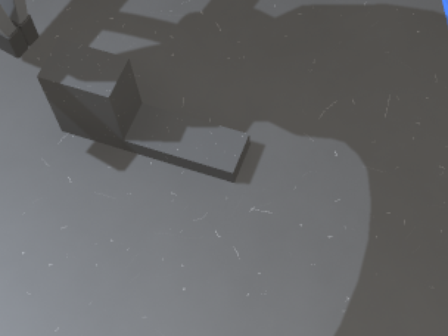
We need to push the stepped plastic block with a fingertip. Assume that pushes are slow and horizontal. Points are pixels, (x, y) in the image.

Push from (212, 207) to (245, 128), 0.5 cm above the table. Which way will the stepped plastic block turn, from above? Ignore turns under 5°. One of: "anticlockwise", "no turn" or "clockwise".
anticlockwise

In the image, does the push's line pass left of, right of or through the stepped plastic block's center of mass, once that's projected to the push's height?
Right of it

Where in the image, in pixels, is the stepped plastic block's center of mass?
(117, 107)
